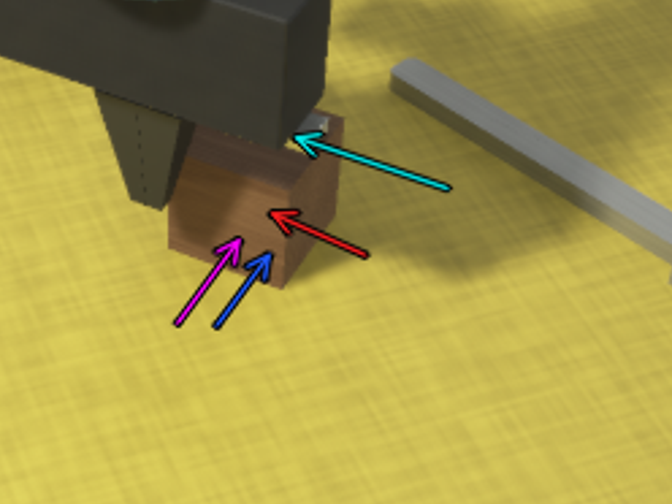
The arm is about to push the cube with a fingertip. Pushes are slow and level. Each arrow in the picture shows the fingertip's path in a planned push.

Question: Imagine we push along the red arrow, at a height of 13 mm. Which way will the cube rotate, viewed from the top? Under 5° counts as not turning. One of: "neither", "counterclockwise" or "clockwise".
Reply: neither
